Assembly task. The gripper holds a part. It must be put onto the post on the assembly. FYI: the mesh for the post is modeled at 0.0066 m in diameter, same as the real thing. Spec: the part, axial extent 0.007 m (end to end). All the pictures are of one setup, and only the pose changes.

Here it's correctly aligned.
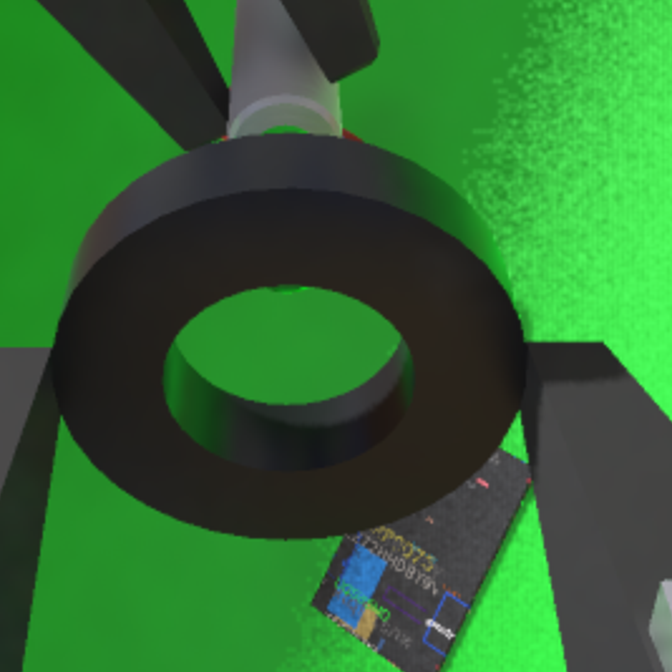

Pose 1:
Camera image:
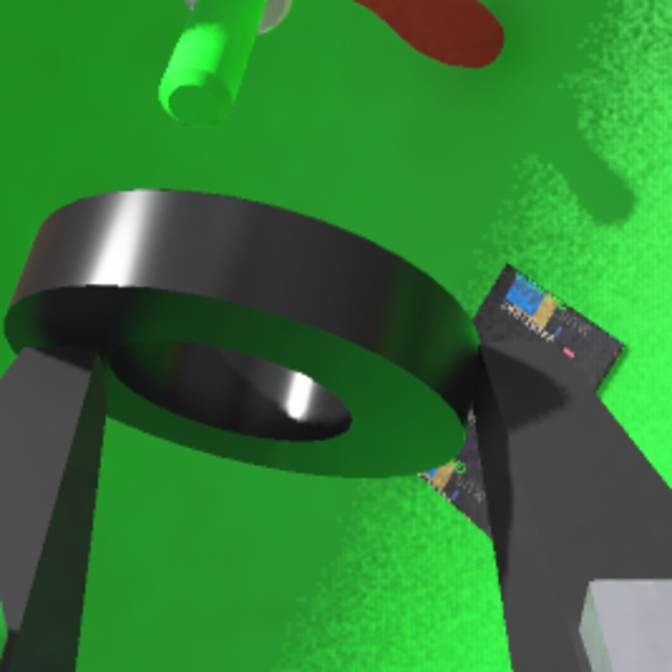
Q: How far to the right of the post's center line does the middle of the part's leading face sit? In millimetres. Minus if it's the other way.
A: 9
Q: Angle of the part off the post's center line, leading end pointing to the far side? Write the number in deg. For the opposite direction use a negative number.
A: -19
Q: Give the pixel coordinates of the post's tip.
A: (193, 105)
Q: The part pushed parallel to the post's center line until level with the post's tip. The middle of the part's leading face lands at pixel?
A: (290, 158)
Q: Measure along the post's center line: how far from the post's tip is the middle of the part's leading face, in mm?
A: 18 mm

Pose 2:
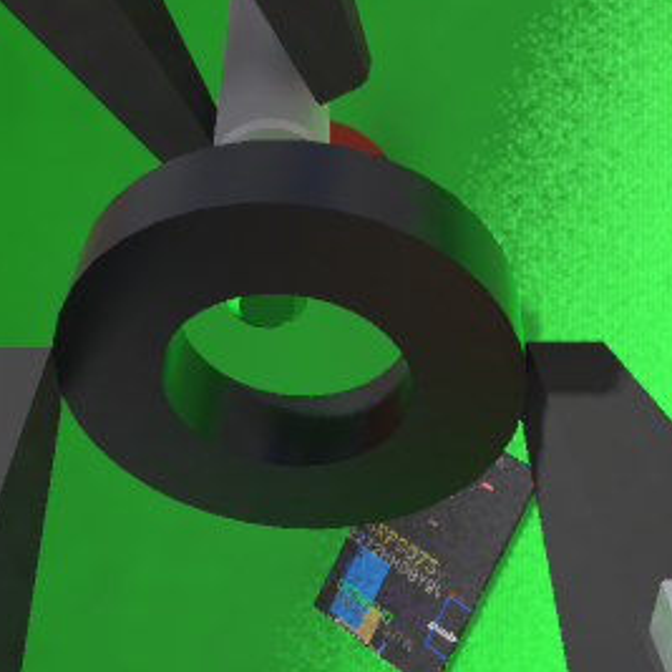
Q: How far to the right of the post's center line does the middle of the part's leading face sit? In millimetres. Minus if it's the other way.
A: 2
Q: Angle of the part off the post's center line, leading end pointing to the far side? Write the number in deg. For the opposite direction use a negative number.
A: -4
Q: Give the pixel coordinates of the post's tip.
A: (266, 305)
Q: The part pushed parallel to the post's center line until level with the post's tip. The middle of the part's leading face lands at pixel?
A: (294, 298)
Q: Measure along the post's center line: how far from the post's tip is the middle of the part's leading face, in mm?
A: 2 mm

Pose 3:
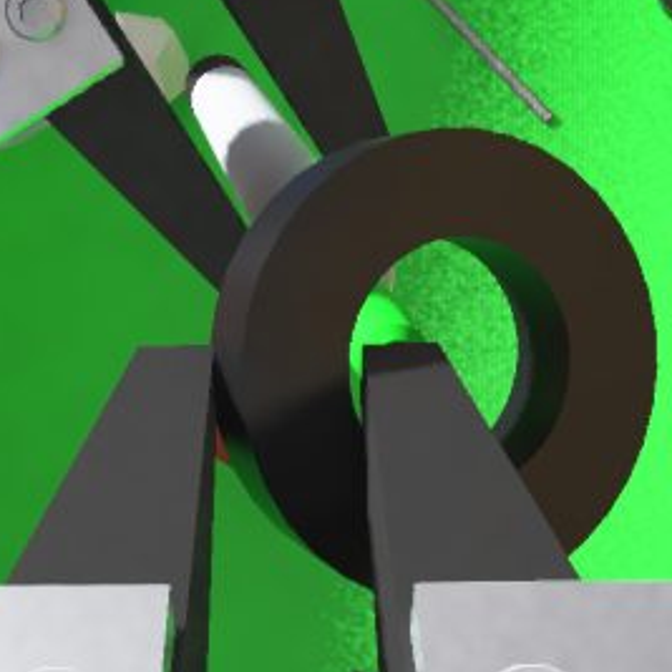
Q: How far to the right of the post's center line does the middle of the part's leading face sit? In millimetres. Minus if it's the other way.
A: 0
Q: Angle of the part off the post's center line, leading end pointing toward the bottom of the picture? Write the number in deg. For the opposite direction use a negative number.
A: 18
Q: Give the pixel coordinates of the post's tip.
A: (396, 363)
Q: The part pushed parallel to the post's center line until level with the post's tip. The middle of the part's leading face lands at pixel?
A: (394, 320)
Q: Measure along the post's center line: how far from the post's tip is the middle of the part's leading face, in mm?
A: 6 mm

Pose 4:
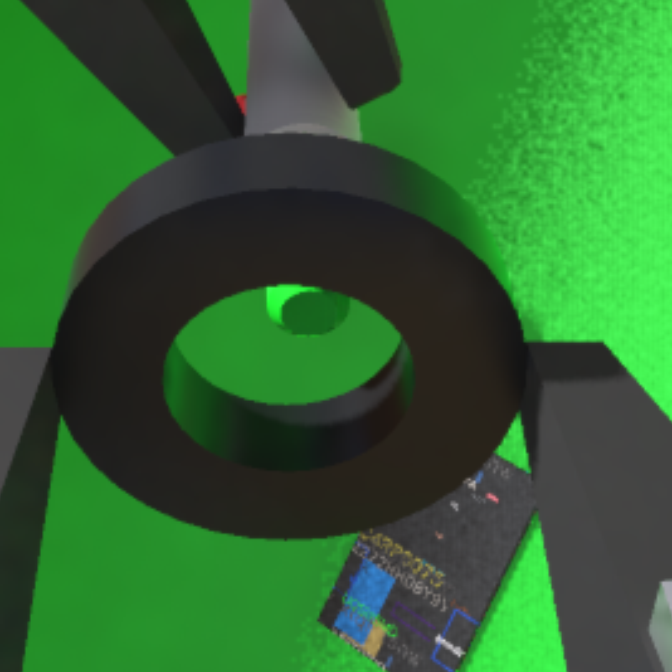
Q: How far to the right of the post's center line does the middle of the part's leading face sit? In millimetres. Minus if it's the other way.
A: -2
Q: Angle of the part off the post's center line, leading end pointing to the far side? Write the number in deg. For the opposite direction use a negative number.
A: 0
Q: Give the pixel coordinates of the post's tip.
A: (308, 313)
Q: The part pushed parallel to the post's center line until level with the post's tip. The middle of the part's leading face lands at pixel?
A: (287, 317)
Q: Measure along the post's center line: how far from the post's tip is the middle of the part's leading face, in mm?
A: 0 mm

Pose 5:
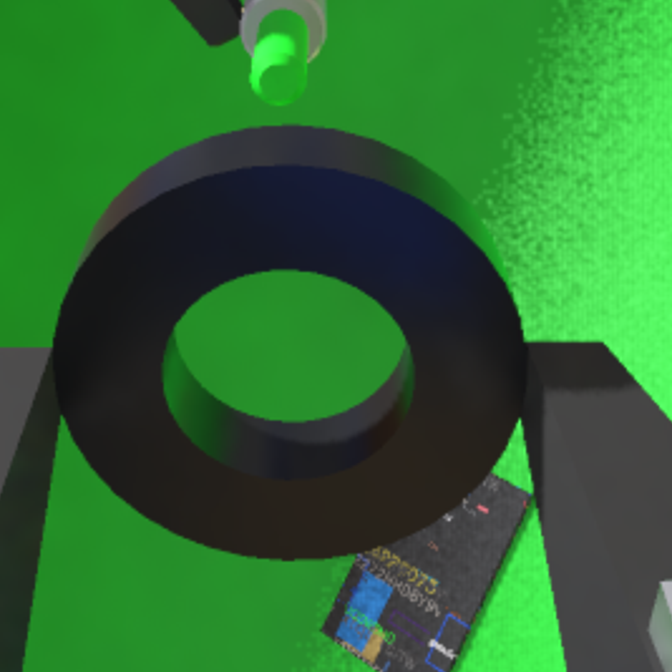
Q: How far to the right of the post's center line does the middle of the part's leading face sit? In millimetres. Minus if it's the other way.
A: 3
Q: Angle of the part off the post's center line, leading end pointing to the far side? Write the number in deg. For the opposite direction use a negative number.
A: 0
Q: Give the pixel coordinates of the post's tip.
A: (278, 82)
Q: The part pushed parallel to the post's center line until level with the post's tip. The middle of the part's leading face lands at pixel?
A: (299, 102)
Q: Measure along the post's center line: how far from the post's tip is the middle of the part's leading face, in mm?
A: 48 mm

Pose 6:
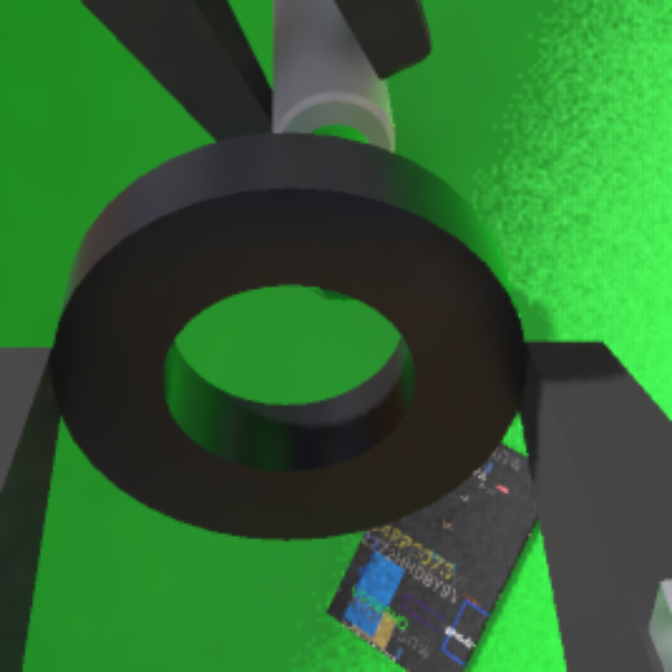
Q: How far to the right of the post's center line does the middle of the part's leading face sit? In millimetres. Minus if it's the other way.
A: -5
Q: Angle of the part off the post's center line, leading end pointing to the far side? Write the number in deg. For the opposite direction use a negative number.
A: 0
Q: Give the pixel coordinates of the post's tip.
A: (345, 277)
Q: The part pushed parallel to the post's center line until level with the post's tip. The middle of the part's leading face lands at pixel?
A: (287, 307)
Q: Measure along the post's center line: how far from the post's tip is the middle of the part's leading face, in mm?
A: 1 mm

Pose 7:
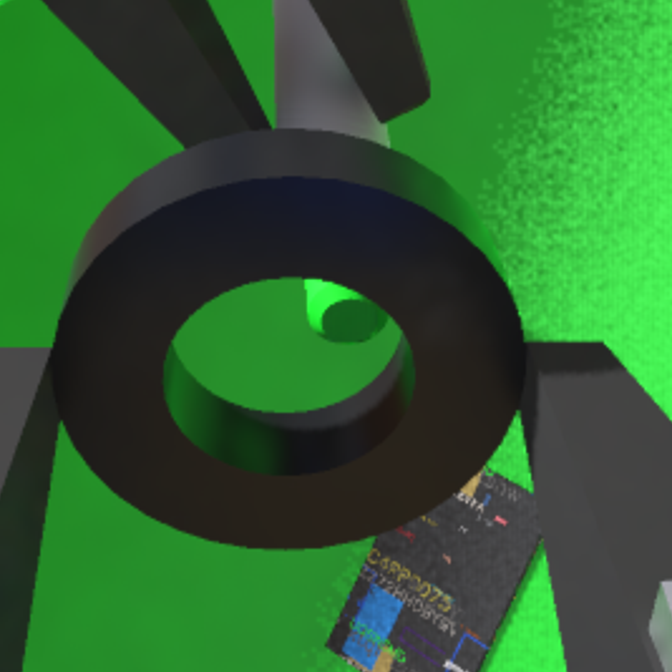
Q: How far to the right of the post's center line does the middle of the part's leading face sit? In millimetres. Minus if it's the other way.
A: -5
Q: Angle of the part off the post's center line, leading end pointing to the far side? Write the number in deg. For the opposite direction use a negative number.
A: 3
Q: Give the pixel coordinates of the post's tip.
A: (349, 321)
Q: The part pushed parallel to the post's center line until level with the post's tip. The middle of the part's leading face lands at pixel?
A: (286, 315)
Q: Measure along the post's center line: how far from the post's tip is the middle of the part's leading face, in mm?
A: 1 mm
